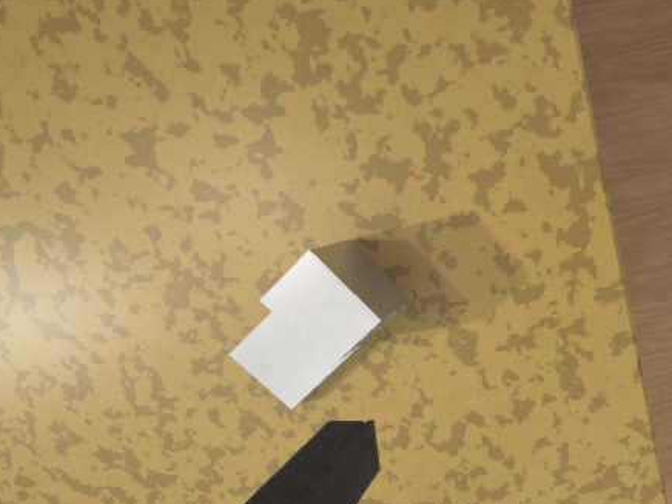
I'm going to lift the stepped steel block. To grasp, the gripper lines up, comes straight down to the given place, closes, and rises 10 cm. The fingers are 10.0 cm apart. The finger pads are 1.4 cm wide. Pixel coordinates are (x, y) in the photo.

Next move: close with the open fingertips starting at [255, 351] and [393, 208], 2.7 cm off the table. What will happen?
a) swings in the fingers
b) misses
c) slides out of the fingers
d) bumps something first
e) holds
e
